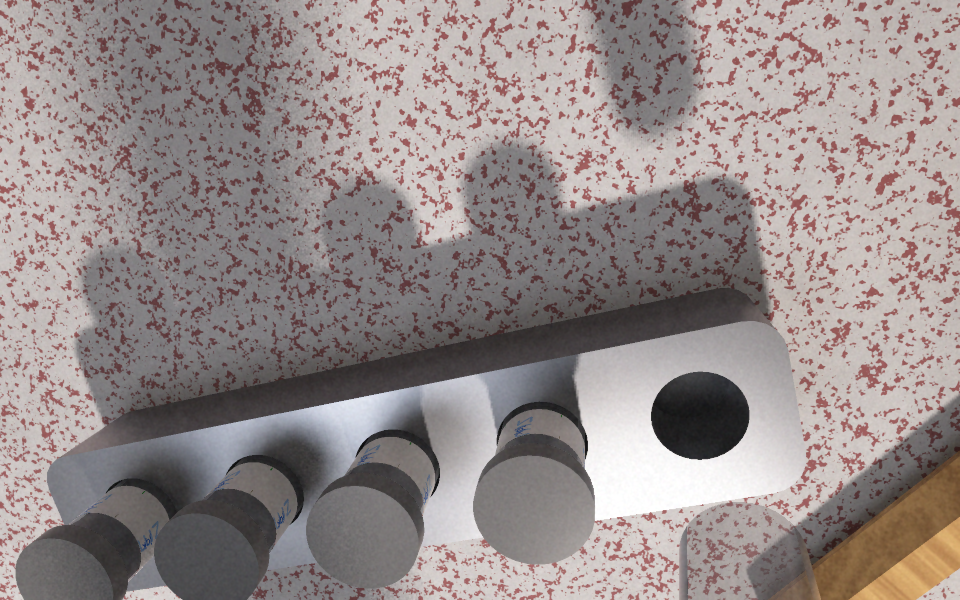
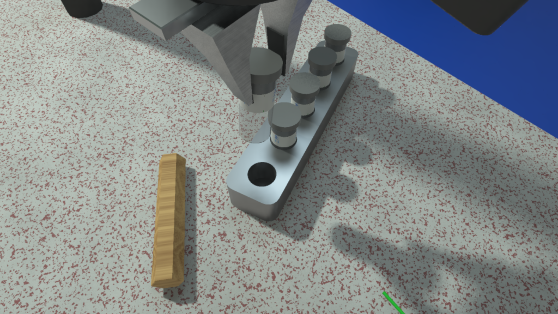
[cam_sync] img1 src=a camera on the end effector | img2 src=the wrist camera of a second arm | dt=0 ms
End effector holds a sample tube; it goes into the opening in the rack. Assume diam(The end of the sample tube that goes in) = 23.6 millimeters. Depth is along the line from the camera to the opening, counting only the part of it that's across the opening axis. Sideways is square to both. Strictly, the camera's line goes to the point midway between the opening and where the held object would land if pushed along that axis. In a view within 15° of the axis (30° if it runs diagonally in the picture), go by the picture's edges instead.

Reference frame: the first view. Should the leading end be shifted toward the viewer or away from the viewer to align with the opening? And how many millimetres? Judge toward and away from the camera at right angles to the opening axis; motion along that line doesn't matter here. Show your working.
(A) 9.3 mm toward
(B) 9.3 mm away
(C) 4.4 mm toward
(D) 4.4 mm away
The first view: leading end at (741, 553), opening at (699, 416)
The second view: leading end at (254, 132), opening at (262, 174)
Let g be the gap along the axis, d the offset away from the first view's camera, and s the offset to the right in the first view
s ≈ -1.4 mm
In the first view it looks 27.2 mm out along the axis: 0.43 g + 0.9 d + 0.01 s = 27.2
In the second view it looks -3.5 mm across the axis (right is positive): -0.92 d - 0.4 s = -3.5
Solving: g = 54.1 mm, d = 4.4 mm
Final answer: C
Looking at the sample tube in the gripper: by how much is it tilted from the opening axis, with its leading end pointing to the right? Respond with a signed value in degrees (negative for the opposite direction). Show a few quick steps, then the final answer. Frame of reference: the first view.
Leading end at (741, 553)
10 mm back along its center line: (746, 585)
If it were straight, that would be at (753, 586)
The difference has a component of 6.4 px to the left
At about 5.66 px/mm, that's 6.4 / 5.66 = 1.1 mm
Its rear end leans asin(1.1 / 10) = 6° that way, so its leading end points to the right
Final answer: 6
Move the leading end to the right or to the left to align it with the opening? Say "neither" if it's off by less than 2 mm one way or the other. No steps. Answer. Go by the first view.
neither
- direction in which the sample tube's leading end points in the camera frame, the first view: [0.26, -0.25, 0.93]
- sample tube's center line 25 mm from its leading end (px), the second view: (256, 106)
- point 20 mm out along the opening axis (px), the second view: (261, 161)
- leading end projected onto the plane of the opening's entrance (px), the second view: (257, 171)
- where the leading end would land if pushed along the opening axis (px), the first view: (699, 432)
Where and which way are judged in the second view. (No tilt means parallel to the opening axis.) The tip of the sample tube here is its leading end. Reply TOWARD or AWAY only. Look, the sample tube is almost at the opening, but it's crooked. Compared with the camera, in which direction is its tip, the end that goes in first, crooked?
TOWARD
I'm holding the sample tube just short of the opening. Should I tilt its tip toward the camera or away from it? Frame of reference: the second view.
Away from the camera.
